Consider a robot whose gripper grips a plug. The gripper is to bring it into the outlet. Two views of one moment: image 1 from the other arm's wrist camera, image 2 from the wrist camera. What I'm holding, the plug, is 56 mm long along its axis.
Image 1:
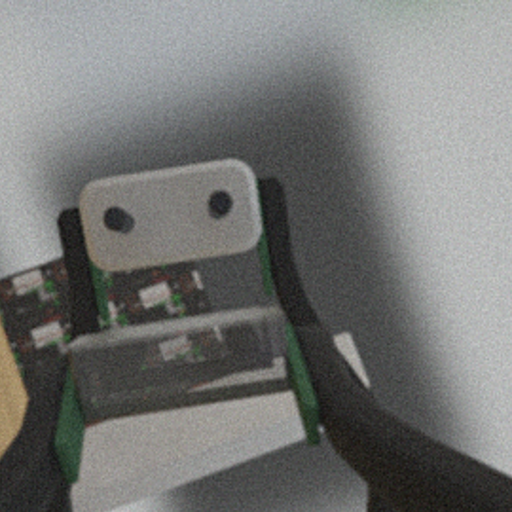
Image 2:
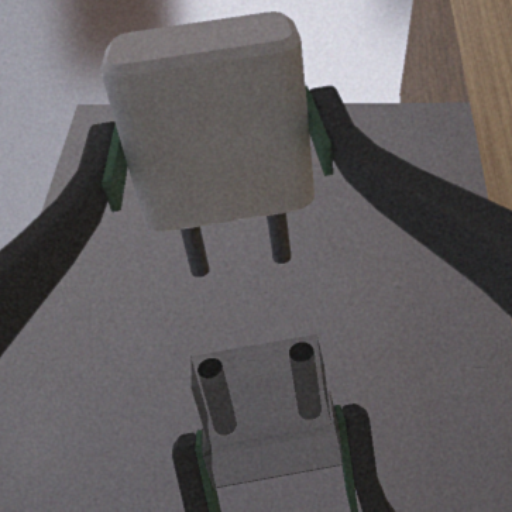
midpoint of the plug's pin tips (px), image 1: (168, 210)
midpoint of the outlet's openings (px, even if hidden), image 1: (186, 340)
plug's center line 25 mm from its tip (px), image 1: (171, 217)
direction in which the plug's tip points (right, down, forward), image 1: [0.06, 0.23, -0.97]
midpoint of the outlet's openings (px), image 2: (255, 359)
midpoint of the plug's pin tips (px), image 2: (241, 265)
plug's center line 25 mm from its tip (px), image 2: (225, 176)
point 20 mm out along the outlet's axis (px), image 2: (240, 288)
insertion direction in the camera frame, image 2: [0.13, 0.83, 0.54]
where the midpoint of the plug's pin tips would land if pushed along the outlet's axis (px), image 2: (245, 285)
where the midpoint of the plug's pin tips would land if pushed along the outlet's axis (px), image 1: (166, 209)
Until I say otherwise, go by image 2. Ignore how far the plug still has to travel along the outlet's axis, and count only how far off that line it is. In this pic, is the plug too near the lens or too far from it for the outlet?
Too far
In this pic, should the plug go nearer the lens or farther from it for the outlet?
Nearer
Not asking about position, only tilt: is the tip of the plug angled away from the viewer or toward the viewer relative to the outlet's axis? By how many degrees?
1 degree away
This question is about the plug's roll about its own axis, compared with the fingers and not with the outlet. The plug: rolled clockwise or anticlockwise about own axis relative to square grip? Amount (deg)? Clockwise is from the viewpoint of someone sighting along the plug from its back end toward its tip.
0 degrees
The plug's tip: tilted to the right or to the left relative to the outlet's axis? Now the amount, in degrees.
1 degree left
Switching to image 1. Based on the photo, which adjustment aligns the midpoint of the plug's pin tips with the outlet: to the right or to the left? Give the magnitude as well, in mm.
3.0 mm right
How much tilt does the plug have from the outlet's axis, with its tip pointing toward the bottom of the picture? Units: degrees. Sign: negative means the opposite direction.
-1
